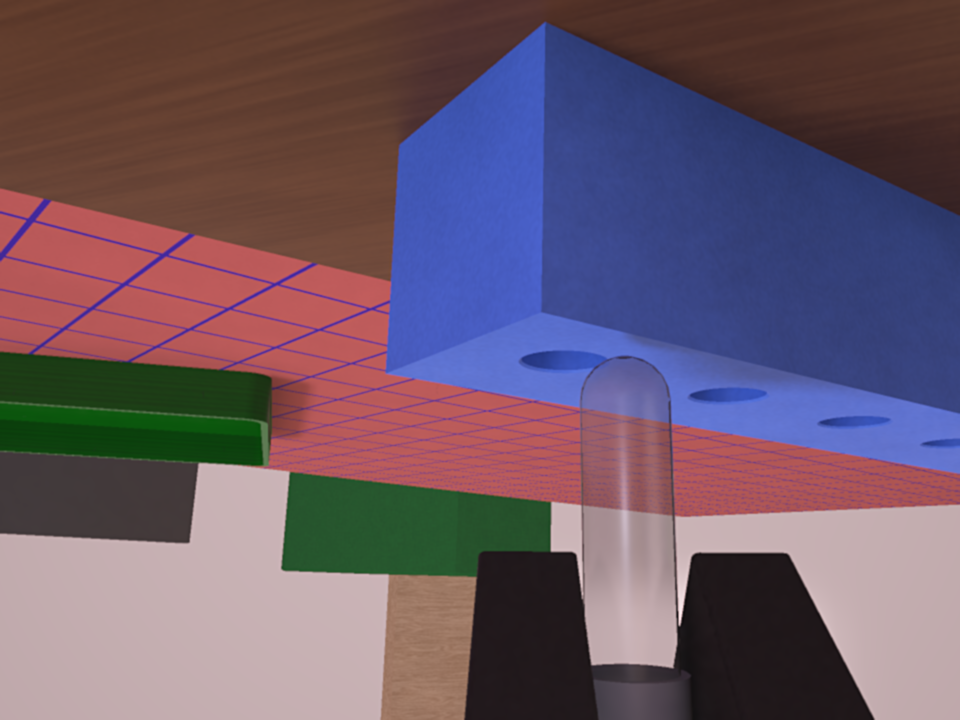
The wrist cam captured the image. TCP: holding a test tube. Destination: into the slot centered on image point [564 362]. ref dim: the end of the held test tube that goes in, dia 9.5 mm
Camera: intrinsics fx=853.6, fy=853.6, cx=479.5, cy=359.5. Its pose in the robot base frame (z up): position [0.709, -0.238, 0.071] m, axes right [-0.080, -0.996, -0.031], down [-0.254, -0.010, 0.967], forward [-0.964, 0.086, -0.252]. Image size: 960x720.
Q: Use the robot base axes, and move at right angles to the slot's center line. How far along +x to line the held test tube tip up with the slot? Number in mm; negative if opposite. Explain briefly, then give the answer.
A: Move right ≈ -6.9 mm, along [0.05, -1.00, 0.00]
Move to the far side ≈ 15.2 mm, along [-1.00, -0.05, 0.00]
x: -6.9 × 0.05 + 15.2 × -1.0 = -15.5 mm
=> -15.5
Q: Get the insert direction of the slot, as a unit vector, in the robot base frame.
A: [0.00, 0.00, -1.00]
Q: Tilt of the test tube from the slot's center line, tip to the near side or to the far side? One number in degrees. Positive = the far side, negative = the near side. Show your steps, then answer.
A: Tip at (623, 357)
30 mm back along its center line: (631, 650)
If it were straight, that would be at (627, 652)
The difference has a component of 1.8 px to the far side
At about 0.86 px/mm, that's 1.8 / 0.86 = 2.1 mm
Its back end leans asin(2.1 / 30) = 4° that way, so its tip points to the near side
=> -4
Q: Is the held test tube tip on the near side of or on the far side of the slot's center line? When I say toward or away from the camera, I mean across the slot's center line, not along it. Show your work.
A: Tip at (623, 357), slot at (564, 362)
Gap along the axis ≈ 3.4 mm
Pushed straight in, it lands at (623, 327)
Its miss has a component of 35.0 px to the near side
Scale that way ≈ 2.3 px/mm
Offset = 35.0 / 2.3 = 15.2 mm
=> Near side
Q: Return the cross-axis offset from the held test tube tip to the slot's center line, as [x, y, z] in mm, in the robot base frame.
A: [-15.5, 6.2, 0.0]
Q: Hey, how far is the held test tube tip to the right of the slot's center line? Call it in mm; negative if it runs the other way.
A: +6.9
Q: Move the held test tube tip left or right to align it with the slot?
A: Left
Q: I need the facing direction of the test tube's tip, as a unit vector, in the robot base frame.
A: [0.07, 0.02, -1.00]
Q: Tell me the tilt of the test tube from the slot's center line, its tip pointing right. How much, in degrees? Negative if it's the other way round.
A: -1
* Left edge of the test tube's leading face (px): (614, 357)
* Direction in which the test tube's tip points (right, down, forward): [0.01, -0.98, 0.19]
